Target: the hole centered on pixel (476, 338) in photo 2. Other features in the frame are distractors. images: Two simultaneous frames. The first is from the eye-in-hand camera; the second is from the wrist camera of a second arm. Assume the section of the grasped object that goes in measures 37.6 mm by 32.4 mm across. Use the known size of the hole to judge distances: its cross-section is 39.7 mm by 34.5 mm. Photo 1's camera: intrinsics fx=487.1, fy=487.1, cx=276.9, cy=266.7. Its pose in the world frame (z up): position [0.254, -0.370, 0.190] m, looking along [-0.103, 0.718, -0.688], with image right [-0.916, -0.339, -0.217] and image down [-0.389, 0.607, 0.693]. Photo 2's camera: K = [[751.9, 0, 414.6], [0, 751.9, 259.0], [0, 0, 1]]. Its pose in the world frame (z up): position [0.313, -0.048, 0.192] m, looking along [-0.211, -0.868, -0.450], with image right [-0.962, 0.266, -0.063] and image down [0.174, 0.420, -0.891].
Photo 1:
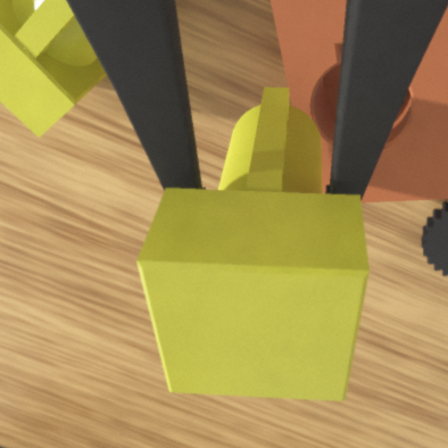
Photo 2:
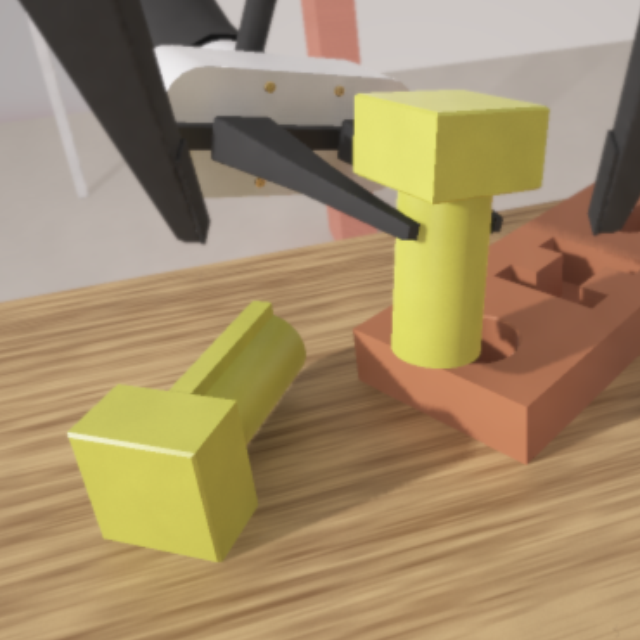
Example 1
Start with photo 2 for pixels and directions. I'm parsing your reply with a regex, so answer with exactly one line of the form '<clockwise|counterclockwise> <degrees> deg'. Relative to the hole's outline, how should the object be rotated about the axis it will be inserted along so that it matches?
counterclockwise 13 deg
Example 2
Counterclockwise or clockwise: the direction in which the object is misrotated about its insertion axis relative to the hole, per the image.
clockwise
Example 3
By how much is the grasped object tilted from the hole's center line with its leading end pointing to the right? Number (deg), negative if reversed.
-6
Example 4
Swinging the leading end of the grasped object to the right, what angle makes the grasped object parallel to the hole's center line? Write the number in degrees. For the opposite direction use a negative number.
6
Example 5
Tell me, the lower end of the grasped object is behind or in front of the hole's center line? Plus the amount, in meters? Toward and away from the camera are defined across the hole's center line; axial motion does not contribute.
0.0254 m in front
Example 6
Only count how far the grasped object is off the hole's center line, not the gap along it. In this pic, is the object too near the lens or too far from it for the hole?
Too near
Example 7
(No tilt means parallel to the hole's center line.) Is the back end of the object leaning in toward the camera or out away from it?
away
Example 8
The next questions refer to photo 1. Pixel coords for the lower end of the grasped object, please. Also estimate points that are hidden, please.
(276, 146)
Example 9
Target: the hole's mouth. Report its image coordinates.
(361, 108)
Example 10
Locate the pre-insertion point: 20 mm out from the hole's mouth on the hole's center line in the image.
(354, 137)
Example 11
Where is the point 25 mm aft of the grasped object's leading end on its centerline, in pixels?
(272, 184)
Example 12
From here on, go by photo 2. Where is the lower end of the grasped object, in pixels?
(435, 347)
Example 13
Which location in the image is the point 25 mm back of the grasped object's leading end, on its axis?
(439, 283)
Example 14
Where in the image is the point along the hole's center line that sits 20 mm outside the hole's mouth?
(474, 294)
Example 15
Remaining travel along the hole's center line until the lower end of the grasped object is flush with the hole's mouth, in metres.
0.0131 m
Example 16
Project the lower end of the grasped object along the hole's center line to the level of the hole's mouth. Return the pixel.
(437, 377)
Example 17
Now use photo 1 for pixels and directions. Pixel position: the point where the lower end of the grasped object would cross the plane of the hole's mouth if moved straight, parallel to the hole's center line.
(283, 128)
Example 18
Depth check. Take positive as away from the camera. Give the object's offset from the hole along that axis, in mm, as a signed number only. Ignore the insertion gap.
+16.7
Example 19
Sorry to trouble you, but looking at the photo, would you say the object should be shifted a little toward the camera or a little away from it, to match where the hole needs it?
toward
